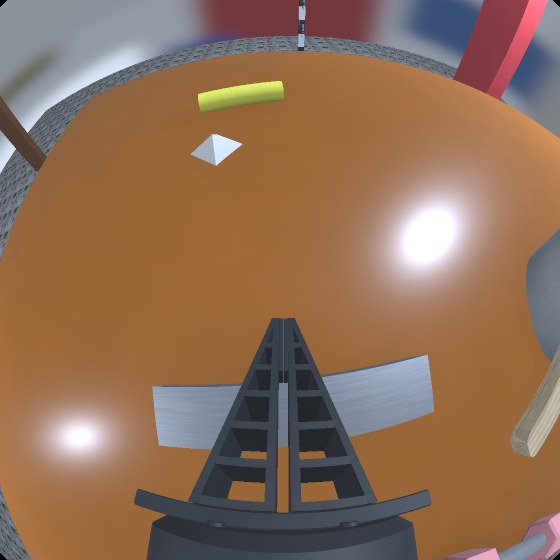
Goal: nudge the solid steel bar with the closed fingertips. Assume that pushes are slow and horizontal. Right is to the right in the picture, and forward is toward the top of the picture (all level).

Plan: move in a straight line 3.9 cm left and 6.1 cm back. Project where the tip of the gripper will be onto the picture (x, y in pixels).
(208, 434)

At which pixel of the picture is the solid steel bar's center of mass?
(296, 409)

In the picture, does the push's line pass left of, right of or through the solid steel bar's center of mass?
Left of it

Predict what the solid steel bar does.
It slides, and turns counterclockwise by about 30° (seen from above).

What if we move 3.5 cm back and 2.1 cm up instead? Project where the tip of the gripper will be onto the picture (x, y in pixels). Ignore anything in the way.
(283, 396)
